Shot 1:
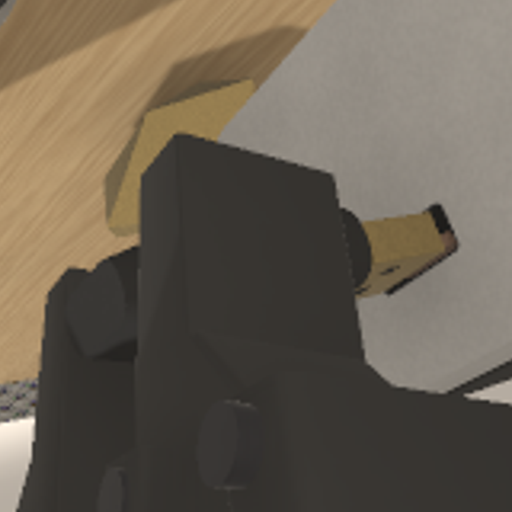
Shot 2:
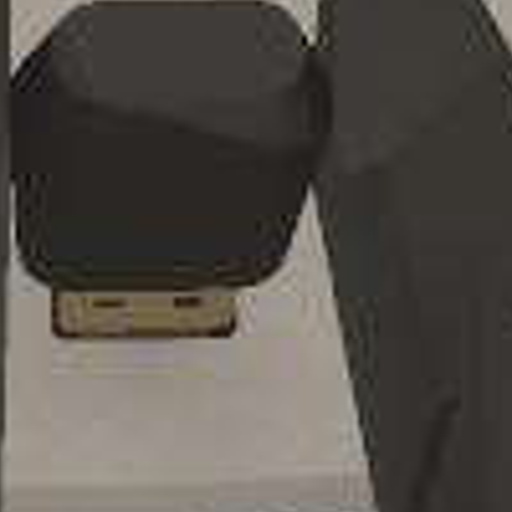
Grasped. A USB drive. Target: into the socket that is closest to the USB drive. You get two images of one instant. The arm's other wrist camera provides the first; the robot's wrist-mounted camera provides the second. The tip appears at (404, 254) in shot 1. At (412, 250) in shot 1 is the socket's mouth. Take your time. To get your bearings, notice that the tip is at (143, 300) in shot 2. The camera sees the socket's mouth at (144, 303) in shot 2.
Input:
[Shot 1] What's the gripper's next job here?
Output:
It's lined up and straight, so push it straight in.
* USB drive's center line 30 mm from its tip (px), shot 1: (166, 298)
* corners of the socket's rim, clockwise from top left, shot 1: (370, 254), (439, 203), (458, 246), (387, 294)
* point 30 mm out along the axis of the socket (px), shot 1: (178, 293)
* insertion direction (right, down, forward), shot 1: [0.86, -0.13, 0.50]
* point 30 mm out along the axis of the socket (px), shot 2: (171, 120)
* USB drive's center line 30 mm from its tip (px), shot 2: (169, 113)
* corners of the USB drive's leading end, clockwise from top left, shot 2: (58, 273), (226, 269), (229, 327), (58, 330)
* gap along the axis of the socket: 1.2 mm
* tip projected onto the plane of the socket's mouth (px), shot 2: (142, 306)
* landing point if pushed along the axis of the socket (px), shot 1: (412, 252)
